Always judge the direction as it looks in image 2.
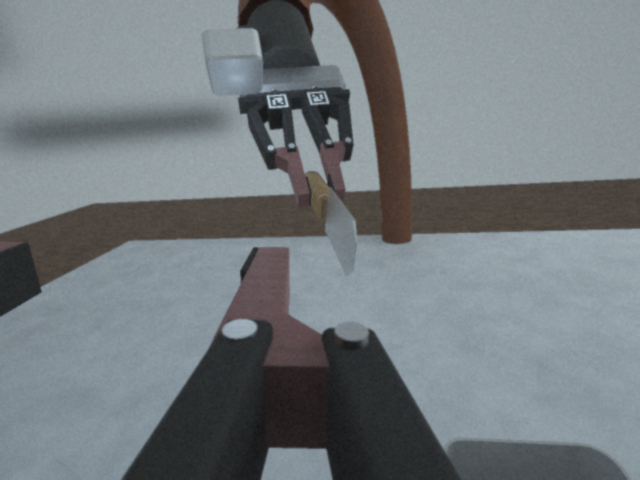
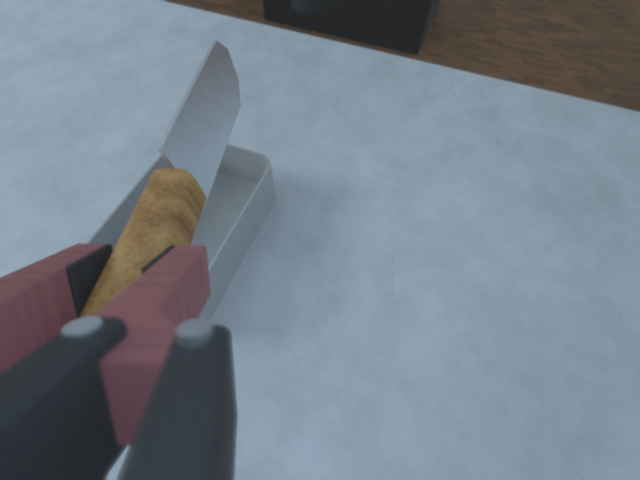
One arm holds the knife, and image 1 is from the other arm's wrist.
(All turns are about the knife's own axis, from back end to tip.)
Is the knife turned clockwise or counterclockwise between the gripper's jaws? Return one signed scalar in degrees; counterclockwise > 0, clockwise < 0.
9
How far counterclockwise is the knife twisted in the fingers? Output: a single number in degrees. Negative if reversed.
9
